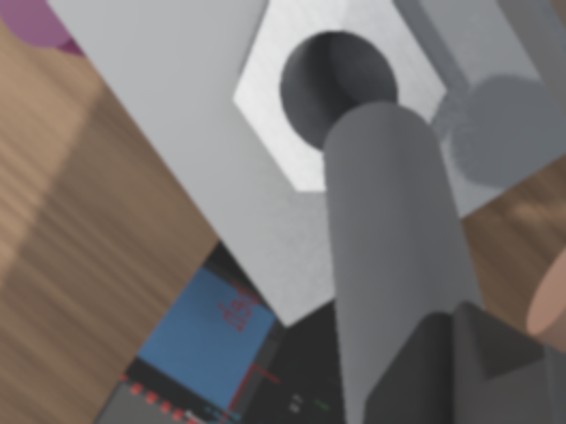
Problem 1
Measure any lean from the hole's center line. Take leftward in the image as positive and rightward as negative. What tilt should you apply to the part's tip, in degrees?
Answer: -15°
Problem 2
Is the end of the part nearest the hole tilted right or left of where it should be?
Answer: left
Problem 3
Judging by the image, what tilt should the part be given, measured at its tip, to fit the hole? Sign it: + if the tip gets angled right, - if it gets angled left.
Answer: 15°
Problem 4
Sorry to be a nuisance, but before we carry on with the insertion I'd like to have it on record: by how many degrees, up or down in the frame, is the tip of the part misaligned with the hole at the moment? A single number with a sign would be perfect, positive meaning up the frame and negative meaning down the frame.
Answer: +11°
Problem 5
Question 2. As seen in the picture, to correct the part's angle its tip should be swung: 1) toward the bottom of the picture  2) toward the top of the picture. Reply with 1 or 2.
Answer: 1
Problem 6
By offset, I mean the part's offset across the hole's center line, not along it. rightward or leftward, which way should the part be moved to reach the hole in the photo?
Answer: leftward
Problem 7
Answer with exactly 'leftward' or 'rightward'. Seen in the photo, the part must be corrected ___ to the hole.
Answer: leftward
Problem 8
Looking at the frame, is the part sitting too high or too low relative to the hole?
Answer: Too low
